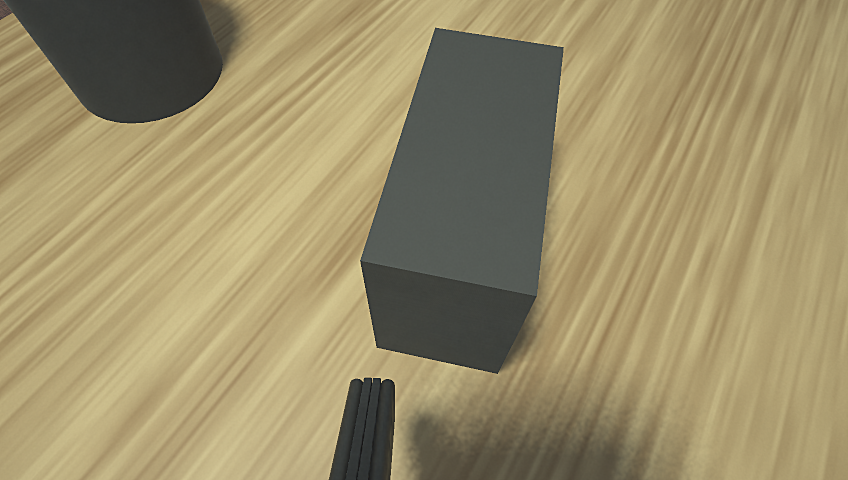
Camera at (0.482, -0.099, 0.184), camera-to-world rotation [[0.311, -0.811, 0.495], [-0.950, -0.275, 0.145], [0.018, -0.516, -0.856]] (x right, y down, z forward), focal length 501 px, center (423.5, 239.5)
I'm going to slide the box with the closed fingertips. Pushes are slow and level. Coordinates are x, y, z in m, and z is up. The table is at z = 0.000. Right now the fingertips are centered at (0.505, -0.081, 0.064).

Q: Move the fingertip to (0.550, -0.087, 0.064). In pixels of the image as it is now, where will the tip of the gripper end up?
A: (451, 251)

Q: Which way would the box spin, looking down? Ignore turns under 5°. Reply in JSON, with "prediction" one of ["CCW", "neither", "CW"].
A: {"prediction": "neither"}
